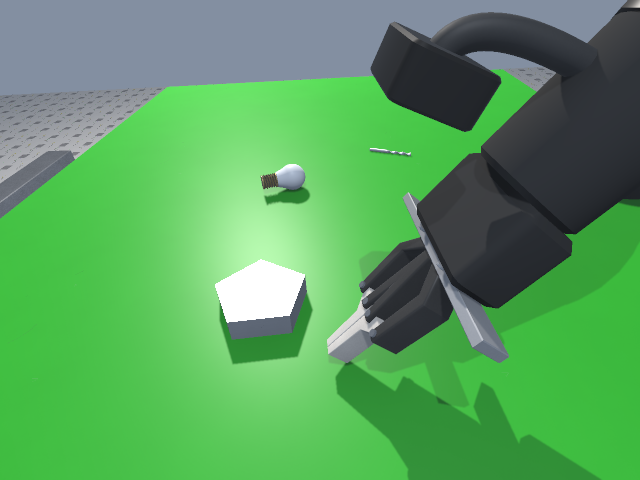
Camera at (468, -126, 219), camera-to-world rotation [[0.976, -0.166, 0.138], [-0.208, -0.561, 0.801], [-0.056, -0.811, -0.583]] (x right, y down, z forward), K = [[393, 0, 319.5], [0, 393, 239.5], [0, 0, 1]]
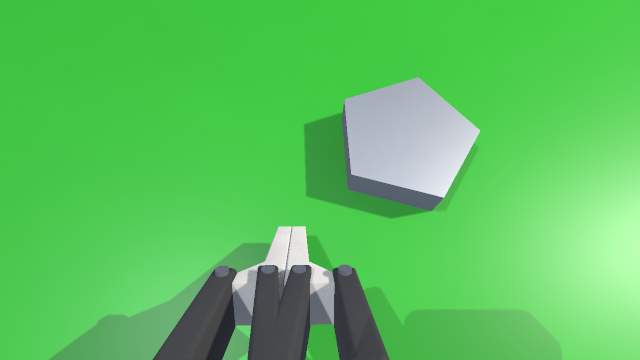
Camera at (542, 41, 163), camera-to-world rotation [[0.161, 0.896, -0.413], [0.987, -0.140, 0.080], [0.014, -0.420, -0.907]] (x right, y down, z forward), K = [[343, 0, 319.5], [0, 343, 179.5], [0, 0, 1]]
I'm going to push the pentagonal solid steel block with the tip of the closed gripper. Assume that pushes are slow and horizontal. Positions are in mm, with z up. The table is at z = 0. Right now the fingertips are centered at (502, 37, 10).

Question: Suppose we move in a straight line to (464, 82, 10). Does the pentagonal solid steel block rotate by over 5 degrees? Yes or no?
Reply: Yes

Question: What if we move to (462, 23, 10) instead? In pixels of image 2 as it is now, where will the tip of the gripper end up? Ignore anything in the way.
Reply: (255, 169)

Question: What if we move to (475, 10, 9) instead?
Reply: (230, 197)
